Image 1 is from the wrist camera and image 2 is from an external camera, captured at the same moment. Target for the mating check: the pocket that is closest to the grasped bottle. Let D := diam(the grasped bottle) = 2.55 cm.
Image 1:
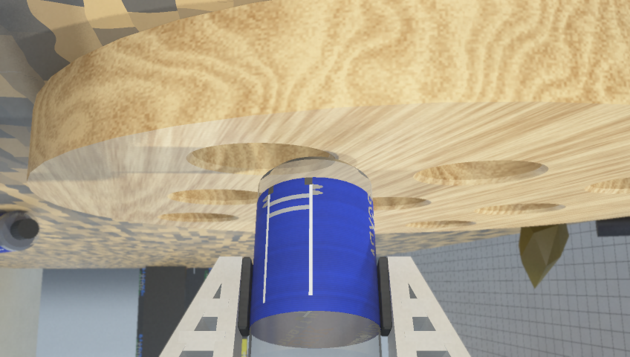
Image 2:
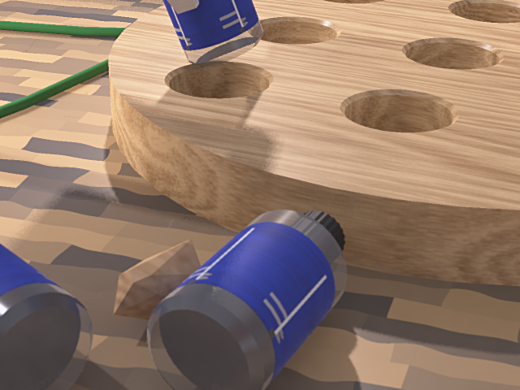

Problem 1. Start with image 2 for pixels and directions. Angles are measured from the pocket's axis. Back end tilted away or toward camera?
away
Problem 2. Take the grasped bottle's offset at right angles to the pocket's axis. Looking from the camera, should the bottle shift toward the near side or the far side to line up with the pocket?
Near side
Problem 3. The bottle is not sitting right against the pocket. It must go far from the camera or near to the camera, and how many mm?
Near to the camera, by 12 mm.
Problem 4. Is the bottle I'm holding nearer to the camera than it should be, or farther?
It's farther than it should be.
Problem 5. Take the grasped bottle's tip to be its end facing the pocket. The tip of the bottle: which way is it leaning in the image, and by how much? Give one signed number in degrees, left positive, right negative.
-20°
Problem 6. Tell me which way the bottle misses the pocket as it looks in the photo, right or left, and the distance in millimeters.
Right, 3 millimeters
